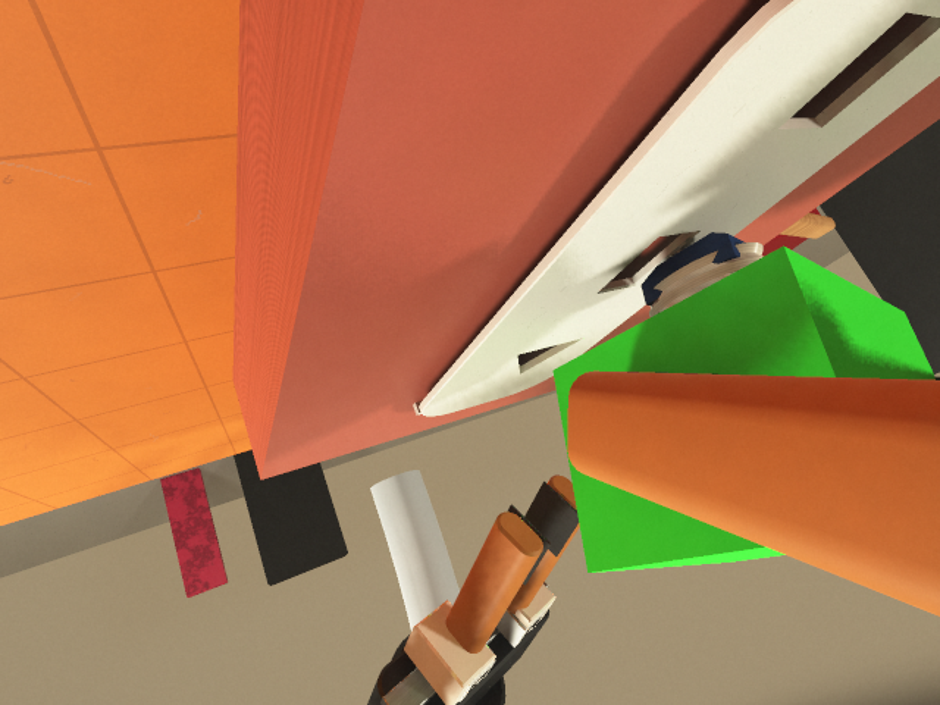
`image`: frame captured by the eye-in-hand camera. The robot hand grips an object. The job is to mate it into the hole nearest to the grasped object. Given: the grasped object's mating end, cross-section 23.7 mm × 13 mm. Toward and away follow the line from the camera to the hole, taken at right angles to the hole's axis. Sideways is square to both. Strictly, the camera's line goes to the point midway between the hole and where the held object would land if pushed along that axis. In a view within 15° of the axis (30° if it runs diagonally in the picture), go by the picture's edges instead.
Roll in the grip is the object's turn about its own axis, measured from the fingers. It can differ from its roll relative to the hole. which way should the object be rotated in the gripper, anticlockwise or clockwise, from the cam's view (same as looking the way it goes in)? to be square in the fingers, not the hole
anticlockwise
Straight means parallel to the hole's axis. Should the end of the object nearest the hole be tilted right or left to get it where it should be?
left
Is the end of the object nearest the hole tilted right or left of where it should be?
right
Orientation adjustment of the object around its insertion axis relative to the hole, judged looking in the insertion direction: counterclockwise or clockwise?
counterclockwise
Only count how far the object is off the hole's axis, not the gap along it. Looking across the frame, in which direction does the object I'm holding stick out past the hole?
To the right.
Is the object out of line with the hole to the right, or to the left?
right
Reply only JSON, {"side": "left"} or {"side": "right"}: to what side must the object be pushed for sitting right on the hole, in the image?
{"side": "left"}
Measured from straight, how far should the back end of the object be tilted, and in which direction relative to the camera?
14°, away from the camera
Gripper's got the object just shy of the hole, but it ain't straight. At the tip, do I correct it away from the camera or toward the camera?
Toward
